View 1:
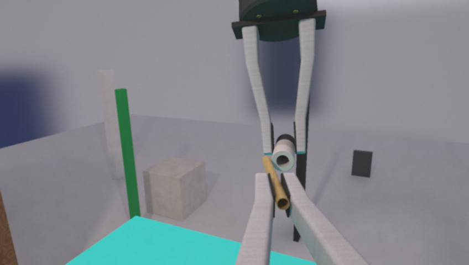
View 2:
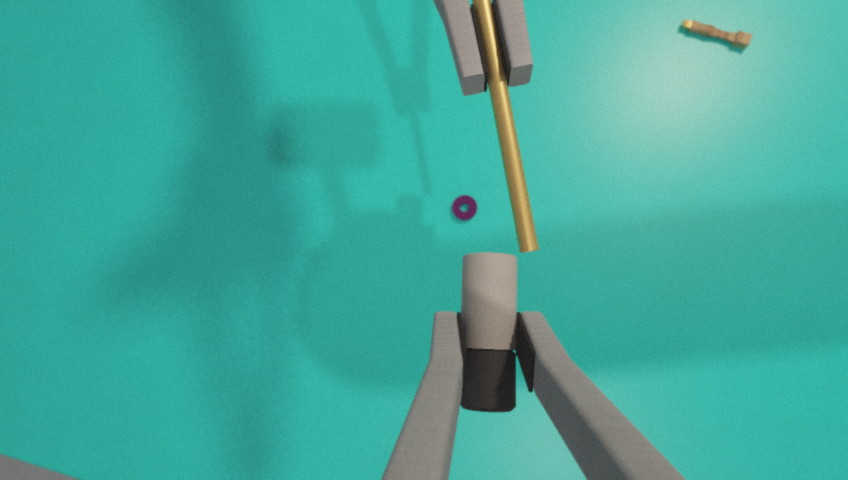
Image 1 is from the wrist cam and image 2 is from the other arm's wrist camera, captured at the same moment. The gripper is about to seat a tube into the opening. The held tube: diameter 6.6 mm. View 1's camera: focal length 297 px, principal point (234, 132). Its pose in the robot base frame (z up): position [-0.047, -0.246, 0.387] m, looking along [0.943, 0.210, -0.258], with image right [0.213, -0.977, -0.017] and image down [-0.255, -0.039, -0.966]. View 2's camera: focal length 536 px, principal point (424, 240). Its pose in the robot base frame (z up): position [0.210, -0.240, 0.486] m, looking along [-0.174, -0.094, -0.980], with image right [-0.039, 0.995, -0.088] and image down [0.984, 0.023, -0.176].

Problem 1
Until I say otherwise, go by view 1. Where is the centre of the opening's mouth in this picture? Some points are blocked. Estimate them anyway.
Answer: (282, 161)
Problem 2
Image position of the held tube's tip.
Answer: (266, 159)
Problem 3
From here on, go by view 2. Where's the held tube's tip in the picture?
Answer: (529, 251)
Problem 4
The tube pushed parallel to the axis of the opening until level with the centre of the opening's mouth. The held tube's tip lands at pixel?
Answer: (529, 257)
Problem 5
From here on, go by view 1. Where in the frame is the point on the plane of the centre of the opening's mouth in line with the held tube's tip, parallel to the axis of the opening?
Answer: (266, 158)
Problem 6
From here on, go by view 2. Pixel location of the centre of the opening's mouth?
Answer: (489, 256)
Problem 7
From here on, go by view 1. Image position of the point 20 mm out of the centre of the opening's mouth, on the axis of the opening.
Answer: (281, 170)
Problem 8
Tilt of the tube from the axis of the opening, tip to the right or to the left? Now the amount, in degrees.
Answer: 9.9° left
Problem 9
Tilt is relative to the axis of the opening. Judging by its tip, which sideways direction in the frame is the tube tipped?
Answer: Left
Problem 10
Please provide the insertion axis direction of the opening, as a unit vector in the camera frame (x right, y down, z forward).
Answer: [0.21, -0.27, 0.94]
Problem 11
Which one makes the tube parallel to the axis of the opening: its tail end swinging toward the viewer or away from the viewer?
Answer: Away
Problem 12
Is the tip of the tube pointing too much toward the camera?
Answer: No
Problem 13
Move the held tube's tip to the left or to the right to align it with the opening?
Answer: Right
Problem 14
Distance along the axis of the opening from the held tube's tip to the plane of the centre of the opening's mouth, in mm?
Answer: 2.1 mm
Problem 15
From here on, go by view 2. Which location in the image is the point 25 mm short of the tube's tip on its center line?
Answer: (515, 179)
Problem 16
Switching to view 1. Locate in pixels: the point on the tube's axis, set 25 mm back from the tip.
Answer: (269, 167)
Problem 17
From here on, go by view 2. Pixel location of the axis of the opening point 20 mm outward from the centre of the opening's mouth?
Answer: (490, 200)
